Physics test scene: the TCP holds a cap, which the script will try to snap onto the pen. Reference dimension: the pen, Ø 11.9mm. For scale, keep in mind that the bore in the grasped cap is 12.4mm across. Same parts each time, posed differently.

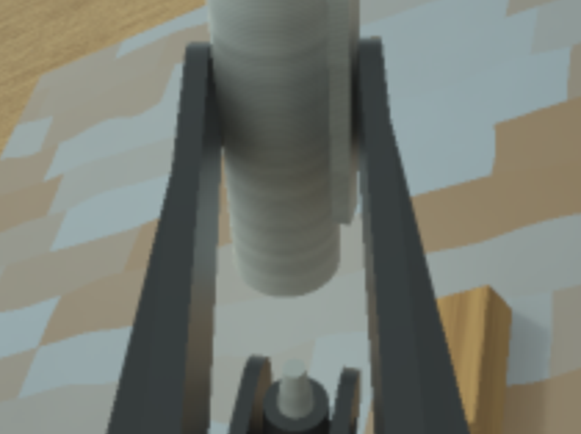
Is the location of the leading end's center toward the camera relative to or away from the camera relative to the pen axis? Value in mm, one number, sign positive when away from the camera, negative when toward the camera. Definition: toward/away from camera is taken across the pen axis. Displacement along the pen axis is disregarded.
0.0
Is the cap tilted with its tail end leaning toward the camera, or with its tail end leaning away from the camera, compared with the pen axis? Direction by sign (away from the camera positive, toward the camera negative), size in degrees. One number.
0.0
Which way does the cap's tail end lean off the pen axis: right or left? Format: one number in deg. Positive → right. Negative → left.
0.0
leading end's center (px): [287, 256]
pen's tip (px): [293, 367]
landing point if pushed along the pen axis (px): [293, 367]

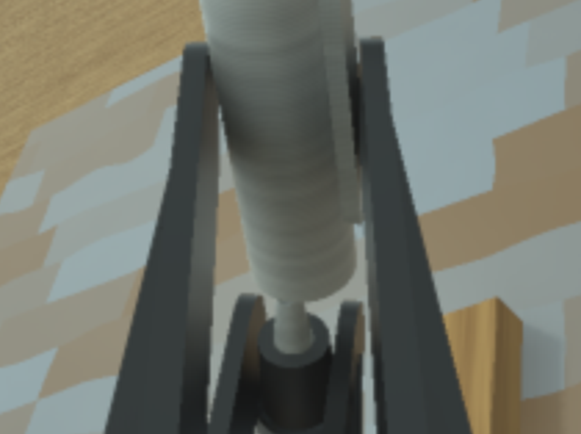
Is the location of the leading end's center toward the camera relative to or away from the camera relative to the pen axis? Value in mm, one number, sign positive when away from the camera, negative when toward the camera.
+0.9
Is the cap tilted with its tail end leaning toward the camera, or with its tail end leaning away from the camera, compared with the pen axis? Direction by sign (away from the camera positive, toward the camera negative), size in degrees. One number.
0.0
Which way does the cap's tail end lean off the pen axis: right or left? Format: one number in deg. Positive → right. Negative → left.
-1.9
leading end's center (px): [303, 263]
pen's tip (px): [288, 295]
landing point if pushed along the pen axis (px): [306, 288]

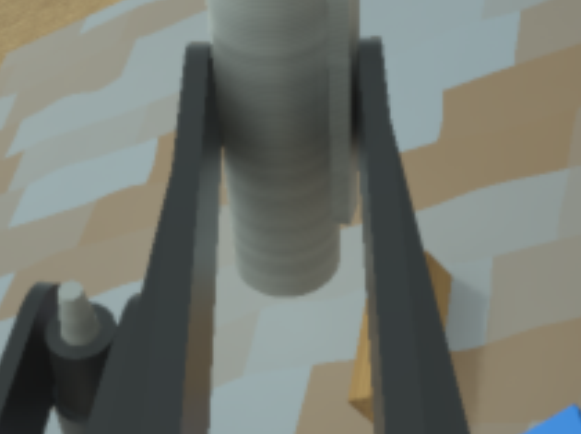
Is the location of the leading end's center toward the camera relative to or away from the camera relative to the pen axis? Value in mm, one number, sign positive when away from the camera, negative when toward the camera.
-7.0
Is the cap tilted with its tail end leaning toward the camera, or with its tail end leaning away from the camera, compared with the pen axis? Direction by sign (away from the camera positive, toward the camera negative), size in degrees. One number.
+0.3
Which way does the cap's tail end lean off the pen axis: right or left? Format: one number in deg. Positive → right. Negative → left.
+0.6
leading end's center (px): [287, 256]
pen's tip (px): [70, 290]
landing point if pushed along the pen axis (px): [289, 288]

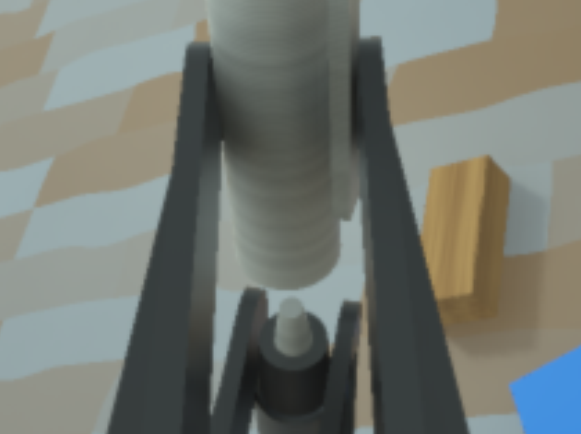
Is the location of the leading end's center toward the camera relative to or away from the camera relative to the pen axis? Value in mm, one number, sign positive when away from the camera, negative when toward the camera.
+2.5
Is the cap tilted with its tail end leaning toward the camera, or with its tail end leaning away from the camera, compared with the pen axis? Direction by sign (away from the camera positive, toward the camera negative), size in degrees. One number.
+4.3
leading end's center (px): [288, 248]
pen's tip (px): [291, 307]
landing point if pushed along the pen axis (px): [291, 292]

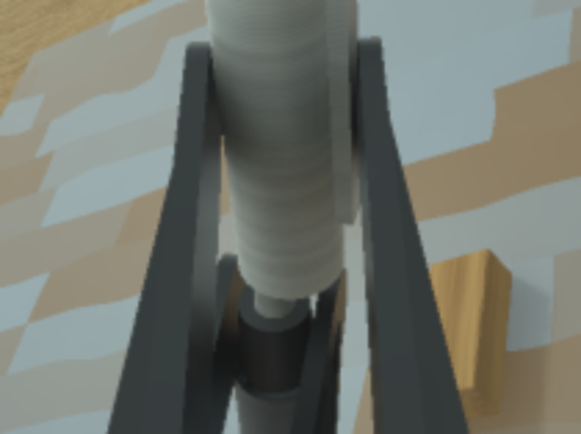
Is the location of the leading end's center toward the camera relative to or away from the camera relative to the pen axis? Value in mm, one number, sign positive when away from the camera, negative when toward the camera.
-0.3
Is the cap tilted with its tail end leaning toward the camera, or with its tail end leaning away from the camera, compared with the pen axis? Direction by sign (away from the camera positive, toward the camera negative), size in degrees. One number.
+1.0
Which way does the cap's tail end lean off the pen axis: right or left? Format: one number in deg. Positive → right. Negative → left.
-1.0
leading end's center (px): [291, 259]
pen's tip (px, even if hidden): [271, 260]
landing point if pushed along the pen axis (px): [291, 260]

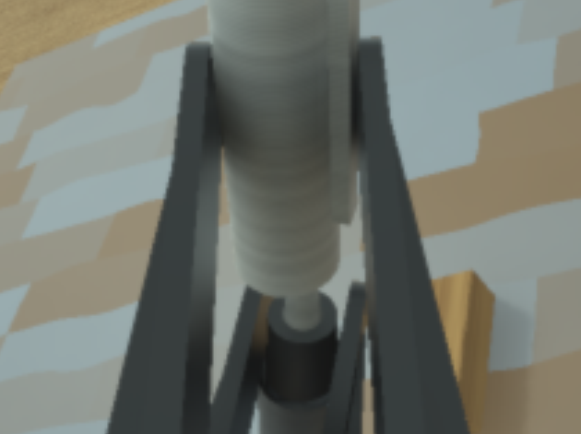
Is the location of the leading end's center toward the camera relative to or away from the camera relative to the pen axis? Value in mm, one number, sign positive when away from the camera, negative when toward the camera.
-3.3
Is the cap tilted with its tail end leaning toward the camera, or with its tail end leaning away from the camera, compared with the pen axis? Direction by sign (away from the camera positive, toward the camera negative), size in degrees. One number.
-0.8
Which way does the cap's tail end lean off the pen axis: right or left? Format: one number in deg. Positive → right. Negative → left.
-2.0
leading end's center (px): [287, 256]
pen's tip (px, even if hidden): [303, 273]
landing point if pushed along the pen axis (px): [287, 291]

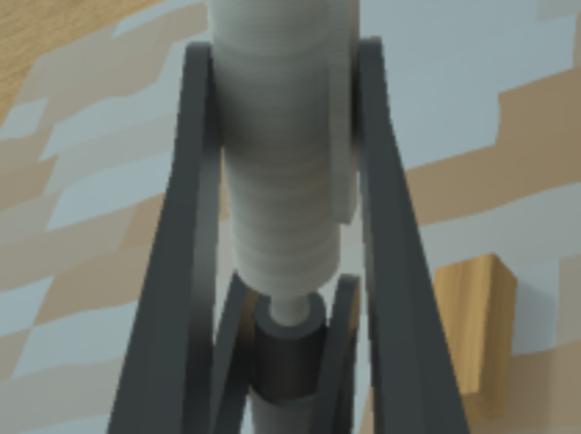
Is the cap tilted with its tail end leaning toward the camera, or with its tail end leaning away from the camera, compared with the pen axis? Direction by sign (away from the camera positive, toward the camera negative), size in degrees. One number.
-0.1
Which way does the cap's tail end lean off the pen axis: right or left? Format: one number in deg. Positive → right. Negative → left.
0.0
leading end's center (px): [287, 256]
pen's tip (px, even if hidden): [287, 268]
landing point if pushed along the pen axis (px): [288, 268]

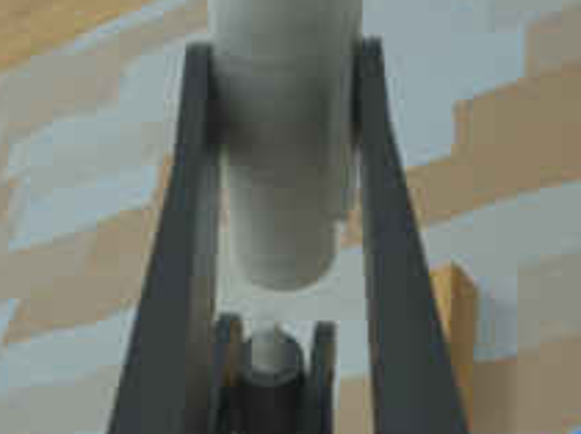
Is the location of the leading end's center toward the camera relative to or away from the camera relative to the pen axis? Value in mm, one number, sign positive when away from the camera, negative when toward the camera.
-0.3
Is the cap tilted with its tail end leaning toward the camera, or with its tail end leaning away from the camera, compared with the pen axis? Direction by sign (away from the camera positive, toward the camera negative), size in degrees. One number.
-2.7
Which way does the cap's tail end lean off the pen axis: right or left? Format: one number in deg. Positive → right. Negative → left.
+0.9
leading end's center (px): [283, 249]
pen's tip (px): [266, 320]
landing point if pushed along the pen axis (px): [288, 320]
